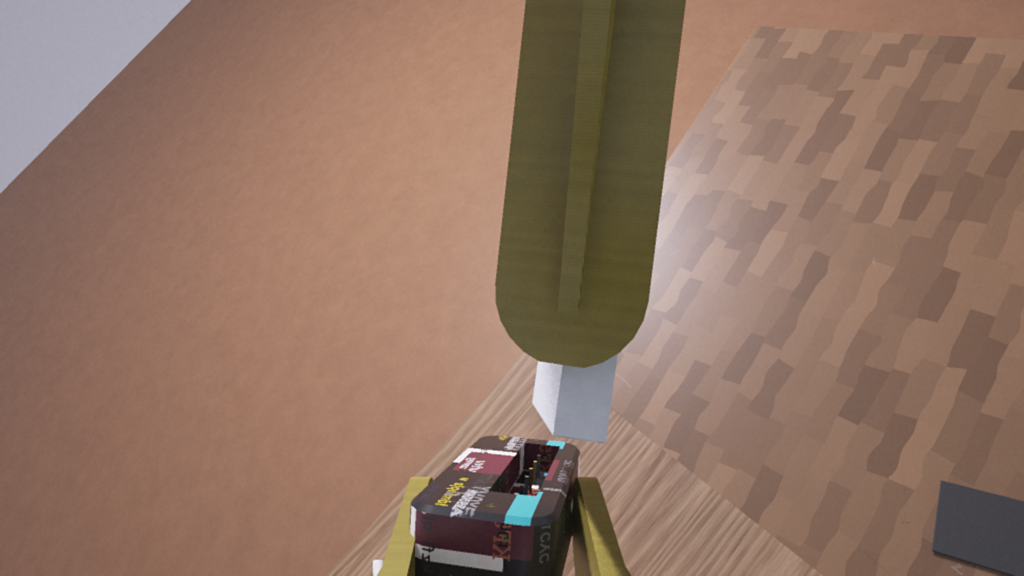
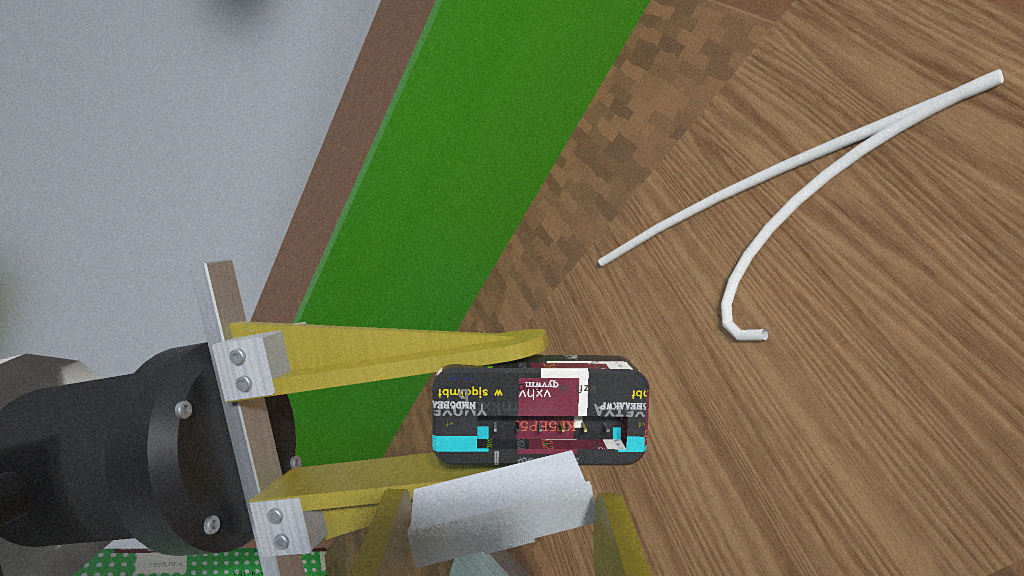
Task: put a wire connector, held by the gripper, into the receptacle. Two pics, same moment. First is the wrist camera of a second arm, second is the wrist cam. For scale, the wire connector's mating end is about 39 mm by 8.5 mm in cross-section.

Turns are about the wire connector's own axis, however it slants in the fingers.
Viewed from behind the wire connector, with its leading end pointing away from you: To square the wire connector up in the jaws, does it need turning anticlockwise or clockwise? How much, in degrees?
clockwise, 13°
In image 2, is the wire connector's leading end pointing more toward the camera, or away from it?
away
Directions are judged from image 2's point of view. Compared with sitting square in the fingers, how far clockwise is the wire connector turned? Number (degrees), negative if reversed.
-13
